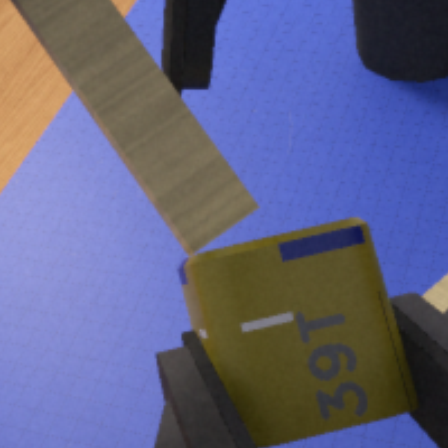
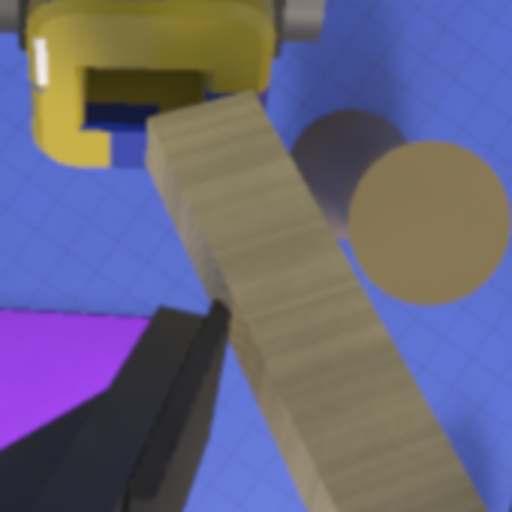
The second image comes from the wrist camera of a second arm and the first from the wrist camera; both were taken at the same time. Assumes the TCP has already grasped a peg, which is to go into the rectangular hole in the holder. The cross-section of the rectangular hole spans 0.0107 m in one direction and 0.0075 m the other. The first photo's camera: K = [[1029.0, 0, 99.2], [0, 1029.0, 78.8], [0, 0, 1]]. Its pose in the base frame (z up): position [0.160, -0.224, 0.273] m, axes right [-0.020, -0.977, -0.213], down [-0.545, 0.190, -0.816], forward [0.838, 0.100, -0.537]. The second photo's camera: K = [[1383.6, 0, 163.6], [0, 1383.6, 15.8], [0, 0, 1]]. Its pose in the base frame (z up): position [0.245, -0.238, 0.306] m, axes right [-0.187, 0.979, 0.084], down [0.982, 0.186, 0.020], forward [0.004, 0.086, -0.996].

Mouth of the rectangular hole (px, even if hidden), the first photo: [267, 238]
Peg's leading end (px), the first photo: [223, 232]
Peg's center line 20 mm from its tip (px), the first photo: [129, 99]
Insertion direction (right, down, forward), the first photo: [0.22, 0.95, -0.21]
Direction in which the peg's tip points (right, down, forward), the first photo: [0.57, 0.81, -0.17]
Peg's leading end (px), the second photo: [199, 128]
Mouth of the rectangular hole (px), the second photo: [144, 101]
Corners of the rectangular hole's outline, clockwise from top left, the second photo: [81, 70], [208, 74], [203, 131], [83, 127]
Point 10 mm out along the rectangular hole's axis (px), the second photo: [141, 193]
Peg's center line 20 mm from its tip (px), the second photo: [295, 316]
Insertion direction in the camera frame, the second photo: [0.01, -0.71, 0.70]
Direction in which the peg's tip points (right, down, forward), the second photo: [-0.36, -0.68, 0.65]
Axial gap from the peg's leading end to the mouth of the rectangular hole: 2 mm
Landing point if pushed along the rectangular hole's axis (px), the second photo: [199, 111]
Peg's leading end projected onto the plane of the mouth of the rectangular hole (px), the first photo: [227, 248]
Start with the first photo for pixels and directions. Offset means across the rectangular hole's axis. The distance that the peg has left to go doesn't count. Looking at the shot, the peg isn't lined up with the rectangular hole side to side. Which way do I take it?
Right
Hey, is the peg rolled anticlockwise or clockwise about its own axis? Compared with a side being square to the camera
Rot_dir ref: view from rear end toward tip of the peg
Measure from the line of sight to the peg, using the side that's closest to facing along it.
Anticlockwise
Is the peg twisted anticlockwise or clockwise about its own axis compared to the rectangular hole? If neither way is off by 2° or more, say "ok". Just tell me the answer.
ok
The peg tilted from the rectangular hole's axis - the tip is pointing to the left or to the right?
Right
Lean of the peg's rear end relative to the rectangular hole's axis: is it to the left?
Yes
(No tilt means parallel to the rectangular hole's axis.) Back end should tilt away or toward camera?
away
